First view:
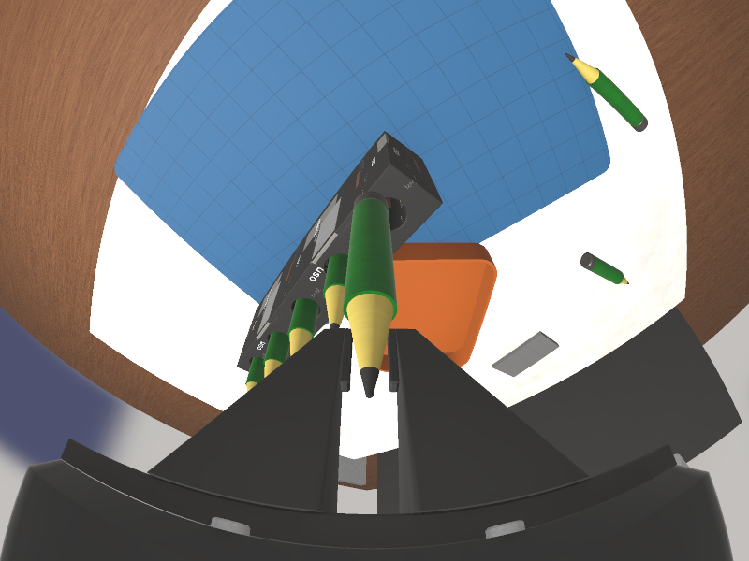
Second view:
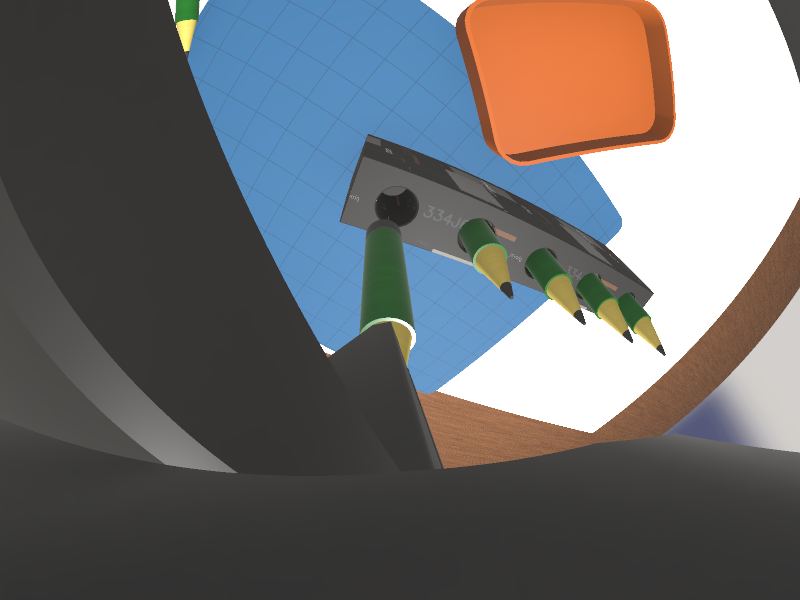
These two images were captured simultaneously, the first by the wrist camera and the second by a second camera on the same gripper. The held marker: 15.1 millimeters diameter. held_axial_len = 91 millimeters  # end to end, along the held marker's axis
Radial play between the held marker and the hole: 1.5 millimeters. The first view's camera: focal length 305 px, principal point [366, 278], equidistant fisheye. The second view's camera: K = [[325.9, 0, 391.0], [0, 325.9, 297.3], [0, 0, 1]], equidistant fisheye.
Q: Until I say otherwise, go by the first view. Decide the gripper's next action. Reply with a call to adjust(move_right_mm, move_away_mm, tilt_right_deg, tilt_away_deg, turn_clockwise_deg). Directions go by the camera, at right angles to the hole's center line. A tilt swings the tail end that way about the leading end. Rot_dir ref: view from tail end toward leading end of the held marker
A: adjust(7.7, 8.9, 0, 0, 0)
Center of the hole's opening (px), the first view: [388, 215]
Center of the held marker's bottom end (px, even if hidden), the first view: [370, 205]
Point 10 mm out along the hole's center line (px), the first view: [389, 225]
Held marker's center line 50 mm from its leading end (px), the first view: [370, 277]
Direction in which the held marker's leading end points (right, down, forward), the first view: [0.01, -0.64, 0.77]
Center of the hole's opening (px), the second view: [396, 207]
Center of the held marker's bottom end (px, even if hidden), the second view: [383, 234]
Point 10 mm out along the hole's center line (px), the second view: [398, 215]
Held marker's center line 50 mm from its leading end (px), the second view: [386, 306]
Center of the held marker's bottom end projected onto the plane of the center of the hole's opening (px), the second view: [383, 228]
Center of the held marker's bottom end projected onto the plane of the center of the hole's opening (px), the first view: [370, 199]
